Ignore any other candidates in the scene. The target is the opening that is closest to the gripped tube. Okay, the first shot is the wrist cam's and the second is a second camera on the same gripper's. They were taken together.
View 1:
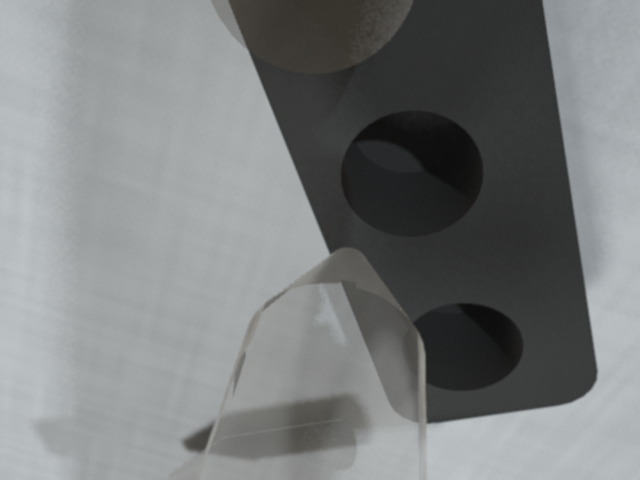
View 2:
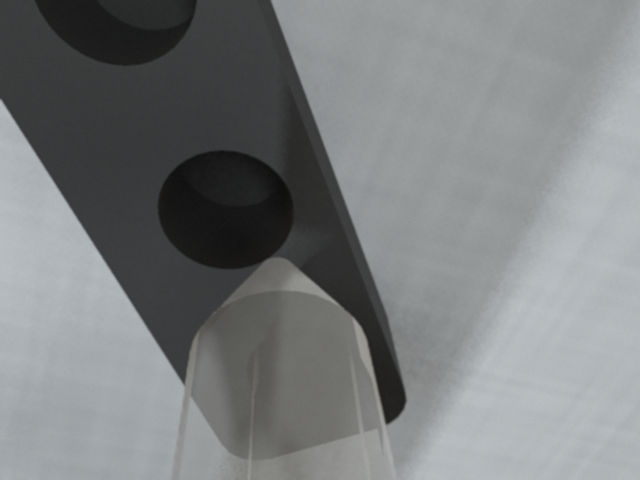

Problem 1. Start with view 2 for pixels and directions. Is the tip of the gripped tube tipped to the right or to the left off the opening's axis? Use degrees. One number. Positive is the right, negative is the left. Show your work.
Tip at (277,272)
30 mm back along its center line: (281,405)
If it were straight, that would be at (275,404)
The difference has a component of 5.9 px to the right
At about 7.86 px/mm, that's 5.9 / 7.86 = 0.8 mm
Its rear end leans asin(0.8 / 30) = 2° that way, so its tip points to the left
Answer: -2
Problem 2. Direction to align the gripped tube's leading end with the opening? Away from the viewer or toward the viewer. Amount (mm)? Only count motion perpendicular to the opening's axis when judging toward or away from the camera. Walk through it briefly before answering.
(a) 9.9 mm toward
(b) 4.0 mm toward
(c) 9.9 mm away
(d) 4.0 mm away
View 2: tip at (277,272), opening at (226,213)
View 1: tip at (348,262), opening at (411,177)
Let g be the gap along the axis, d the offset away from view 2's camera, and s the offset to the right in view 2
s ≈ 10.2 mm
In view 2 it looks 8.6 mm out along the axis: 0.48 g + 0.87 d - 0.07 s = 8.6
In view 1 it looks 13.5 mm out along the axis: 0.46 g - 0.86 d - 0.22 s = 13.5
Solving: g = 26.7 mm, d = -4.0 mm
Answer: d
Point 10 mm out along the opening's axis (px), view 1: (412,202)
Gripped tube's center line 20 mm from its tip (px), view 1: (335,344)
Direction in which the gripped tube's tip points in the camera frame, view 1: [0.13, -0.54, 0.83]
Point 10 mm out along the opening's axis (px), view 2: (222,237)
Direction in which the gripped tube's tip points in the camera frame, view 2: [-0.08, -0.52, 0.85]
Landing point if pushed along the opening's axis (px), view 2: (277,200)
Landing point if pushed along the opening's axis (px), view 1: (356,186)
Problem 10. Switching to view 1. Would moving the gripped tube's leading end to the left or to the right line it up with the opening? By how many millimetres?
Right, 10.7 mm
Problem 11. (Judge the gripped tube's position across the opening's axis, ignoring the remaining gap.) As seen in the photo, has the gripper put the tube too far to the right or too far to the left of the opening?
It has put it too far to the left.
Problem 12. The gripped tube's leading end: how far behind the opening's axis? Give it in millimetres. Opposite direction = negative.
+2.4
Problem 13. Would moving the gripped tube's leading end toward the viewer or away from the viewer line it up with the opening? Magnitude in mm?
Toward, 2.4 mm
